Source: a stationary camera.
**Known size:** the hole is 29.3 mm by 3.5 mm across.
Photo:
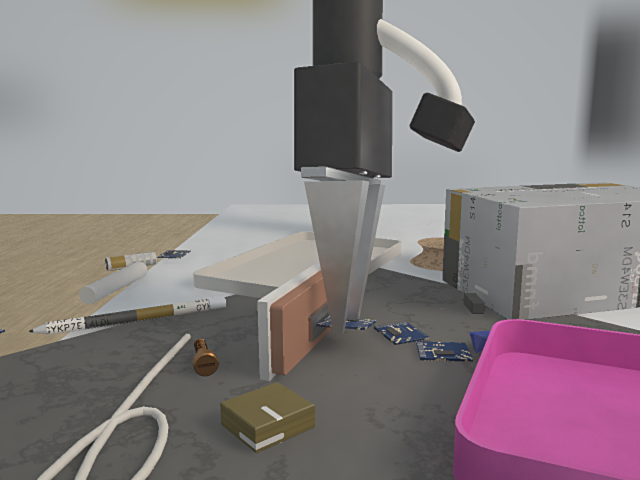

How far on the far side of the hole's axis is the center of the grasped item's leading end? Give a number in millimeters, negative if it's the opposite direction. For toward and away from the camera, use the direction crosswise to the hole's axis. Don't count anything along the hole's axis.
-1.7
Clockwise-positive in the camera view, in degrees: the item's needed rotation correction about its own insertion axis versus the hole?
-9°
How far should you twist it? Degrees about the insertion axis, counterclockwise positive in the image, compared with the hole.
+9
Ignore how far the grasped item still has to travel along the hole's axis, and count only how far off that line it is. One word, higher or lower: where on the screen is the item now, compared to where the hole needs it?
lower
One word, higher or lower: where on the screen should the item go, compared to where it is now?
higher
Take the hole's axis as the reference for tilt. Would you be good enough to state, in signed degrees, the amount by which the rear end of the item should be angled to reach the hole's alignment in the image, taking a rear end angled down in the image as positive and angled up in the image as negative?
+3°
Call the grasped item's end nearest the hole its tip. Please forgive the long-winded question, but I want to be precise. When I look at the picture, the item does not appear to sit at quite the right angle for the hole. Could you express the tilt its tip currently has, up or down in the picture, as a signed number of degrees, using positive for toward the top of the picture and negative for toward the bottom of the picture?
-3°
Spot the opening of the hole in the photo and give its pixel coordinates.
(324, 318)
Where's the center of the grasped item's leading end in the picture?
(323, 321)
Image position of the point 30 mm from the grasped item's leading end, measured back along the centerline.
(365, 324)
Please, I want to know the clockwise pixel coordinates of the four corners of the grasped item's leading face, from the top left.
(316, 323), (330, 316), (330, 319), (316, 326)
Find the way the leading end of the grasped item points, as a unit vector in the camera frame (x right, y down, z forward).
[-0.94, -0.02, 0.35]
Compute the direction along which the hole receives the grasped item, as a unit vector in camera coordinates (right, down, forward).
[-0.93, -0.07, 0.36]
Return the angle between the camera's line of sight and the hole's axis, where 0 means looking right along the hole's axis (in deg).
70°
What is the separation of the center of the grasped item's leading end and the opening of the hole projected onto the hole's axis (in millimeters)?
0.3 mm
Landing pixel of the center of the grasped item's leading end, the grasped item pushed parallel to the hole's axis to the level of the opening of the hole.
(323, 321)
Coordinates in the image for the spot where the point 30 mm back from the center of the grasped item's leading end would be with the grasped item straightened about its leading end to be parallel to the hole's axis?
(365, 327)
